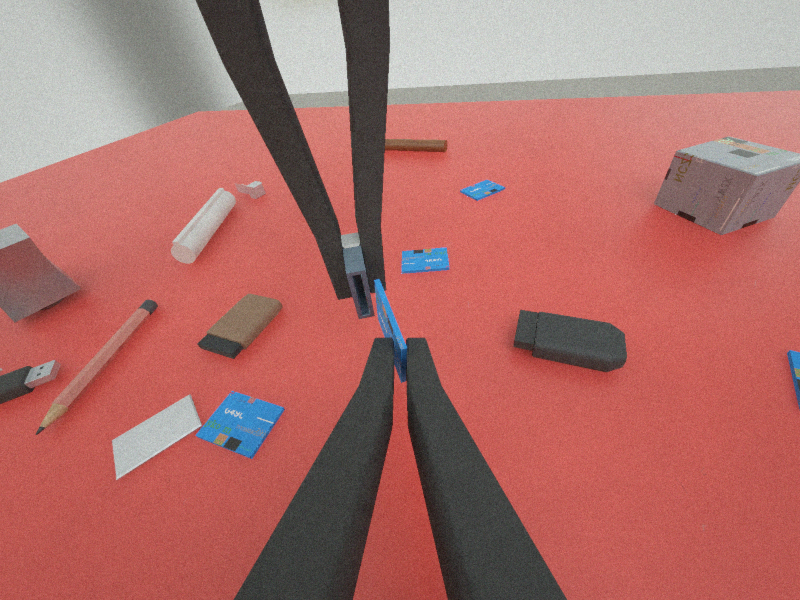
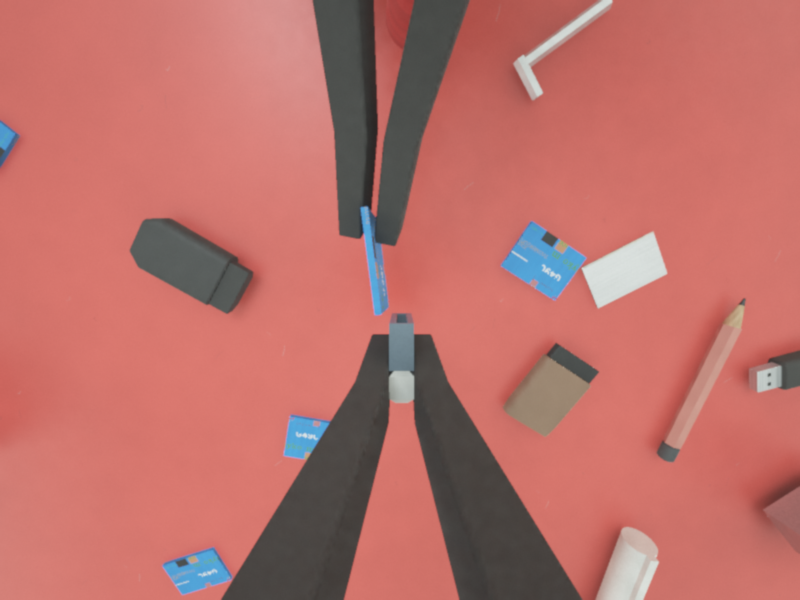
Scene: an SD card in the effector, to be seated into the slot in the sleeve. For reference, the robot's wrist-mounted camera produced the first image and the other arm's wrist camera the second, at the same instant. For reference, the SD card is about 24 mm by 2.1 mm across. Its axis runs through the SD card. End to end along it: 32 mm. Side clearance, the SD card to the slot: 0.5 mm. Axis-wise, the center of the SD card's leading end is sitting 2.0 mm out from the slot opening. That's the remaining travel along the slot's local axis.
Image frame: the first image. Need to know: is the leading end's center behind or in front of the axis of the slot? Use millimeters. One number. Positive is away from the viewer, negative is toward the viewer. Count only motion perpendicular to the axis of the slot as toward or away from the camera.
+1.3
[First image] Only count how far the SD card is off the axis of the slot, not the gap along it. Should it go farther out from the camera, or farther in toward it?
Farther in toward the camera, 1.3 mm.
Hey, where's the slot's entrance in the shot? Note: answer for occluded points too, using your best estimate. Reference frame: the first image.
(361, 296)
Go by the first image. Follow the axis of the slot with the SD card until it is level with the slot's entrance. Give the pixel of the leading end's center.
(377, 295)
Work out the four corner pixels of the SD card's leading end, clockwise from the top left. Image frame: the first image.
(373, 279), (379, 278), (382, 316), (377, 318)
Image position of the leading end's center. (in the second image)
(382, 311)
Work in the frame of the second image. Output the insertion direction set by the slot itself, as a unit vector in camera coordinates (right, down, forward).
[0.00, 1.00, 0.07]
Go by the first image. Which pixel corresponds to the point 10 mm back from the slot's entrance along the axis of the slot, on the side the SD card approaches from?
(365, 316)
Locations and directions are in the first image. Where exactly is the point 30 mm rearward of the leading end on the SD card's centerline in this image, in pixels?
(402, 362)
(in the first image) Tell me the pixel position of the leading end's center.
(378, 299)
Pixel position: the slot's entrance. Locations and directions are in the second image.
(401, 317)
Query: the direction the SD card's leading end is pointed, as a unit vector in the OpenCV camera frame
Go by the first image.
[-0.32, -0.73, 0.60]
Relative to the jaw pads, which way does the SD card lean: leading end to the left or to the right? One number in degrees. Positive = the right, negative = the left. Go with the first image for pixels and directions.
-18
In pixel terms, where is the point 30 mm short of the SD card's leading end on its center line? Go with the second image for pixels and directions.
(371, 220)
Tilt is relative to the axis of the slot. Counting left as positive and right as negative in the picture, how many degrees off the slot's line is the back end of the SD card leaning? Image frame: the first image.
-7°
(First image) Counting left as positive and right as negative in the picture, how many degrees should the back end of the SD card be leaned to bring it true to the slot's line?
7°
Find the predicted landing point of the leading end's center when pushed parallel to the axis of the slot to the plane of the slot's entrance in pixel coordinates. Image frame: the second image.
(382, 317)
